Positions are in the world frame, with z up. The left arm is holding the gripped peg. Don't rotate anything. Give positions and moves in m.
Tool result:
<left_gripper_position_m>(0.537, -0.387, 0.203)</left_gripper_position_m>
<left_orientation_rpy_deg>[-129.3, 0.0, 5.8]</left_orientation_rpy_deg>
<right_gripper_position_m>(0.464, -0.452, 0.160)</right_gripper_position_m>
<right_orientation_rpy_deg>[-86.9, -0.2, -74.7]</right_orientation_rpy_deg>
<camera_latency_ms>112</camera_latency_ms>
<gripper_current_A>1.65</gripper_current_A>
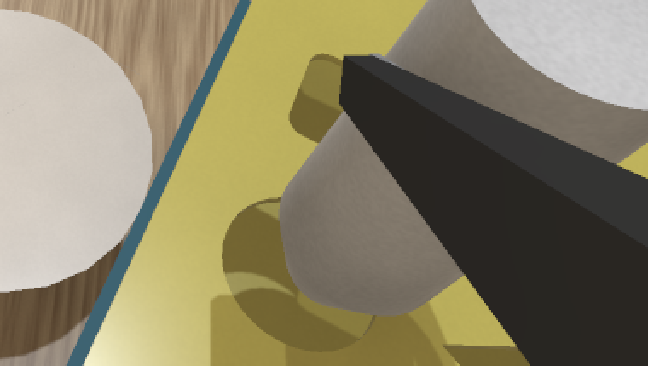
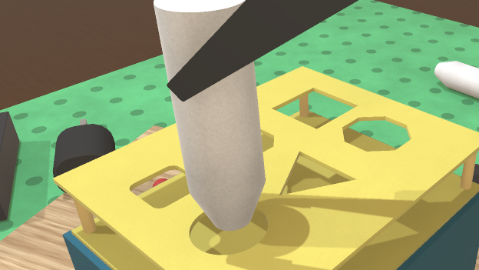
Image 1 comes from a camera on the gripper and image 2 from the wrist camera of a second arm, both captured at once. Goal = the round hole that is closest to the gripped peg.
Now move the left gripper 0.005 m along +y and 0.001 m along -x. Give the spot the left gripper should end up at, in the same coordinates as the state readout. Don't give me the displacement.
(0.536, -0.382, 0.203)
